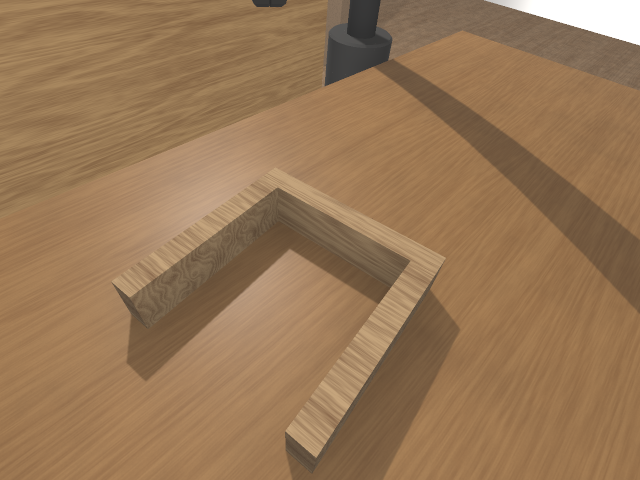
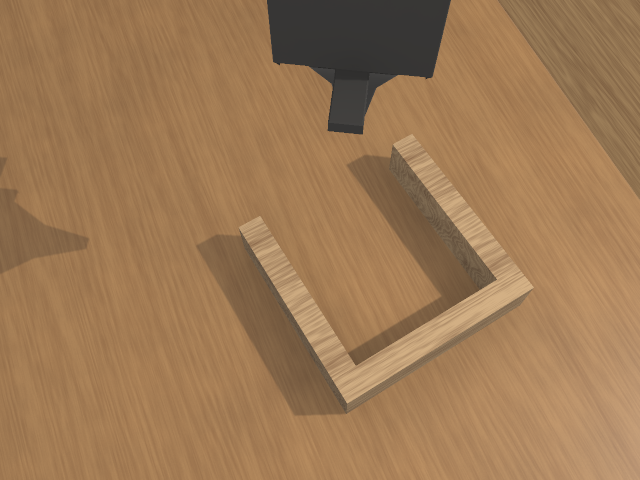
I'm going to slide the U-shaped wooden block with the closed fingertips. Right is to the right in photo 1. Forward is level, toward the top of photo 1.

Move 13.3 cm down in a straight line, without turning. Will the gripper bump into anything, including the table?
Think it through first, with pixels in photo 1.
Path of the gripper's tip: (266, 1) to (277, 304)
Height above the table: 17.0 cm to 3.7 cm
Nothing is in the way.
Answer: No.
